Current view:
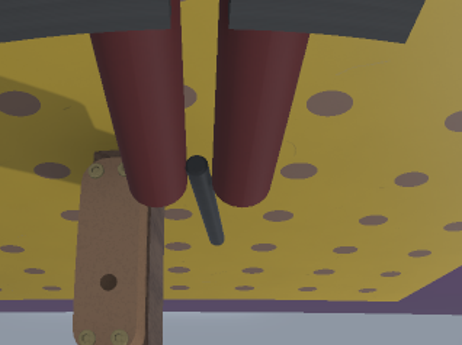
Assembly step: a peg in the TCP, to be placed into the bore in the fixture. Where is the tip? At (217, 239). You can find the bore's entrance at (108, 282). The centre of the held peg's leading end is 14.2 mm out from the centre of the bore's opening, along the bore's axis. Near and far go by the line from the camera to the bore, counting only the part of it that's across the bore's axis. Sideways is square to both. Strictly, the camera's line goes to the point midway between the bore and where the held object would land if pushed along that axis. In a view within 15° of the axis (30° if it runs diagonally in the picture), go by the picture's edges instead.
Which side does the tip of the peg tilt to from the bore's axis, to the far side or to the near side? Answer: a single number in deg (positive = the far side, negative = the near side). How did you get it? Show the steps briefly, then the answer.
If it were straight, the peg would be seen about 19° from end-on
It's seen about 16° from end-on
Its back end leans 19 - 16 = 3° to the near side, so its tip points to the far side
Answer: 3
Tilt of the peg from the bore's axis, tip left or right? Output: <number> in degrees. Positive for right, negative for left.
4
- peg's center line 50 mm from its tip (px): (199, 177)
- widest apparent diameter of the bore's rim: 17 px
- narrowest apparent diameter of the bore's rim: 16 px
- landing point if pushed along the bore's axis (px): (217, 253)
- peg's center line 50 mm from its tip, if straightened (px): (212, 162)
